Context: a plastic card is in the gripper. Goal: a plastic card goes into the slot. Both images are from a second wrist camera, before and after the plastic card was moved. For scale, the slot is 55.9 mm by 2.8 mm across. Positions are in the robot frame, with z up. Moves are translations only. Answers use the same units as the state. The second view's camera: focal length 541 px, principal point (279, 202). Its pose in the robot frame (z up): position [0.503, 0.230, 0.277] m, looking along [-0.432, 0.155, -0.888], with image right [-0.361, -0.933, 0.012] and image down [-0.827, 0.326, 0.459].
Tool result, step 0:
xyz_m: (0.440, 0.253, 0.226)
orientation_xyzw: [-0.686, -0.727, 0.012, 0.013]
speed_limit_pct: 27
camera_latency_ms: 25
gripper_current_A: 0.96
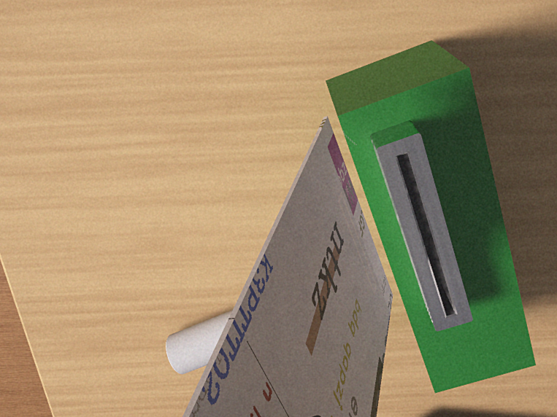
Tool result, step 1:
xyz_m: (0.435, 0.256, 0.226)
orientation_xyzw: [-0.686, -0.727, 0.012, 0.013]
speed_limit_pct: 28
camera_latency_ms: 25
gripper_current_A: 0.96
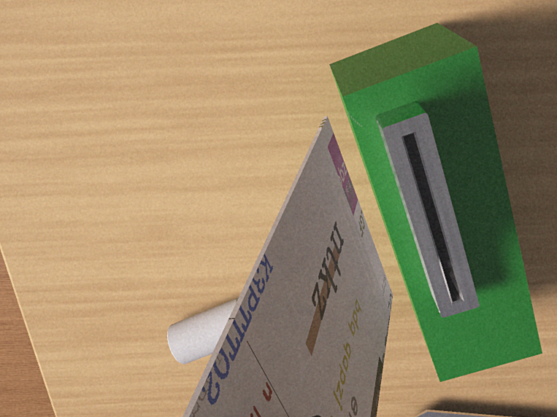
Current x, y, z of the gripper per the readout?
(0.435, 0.256, 0.226)
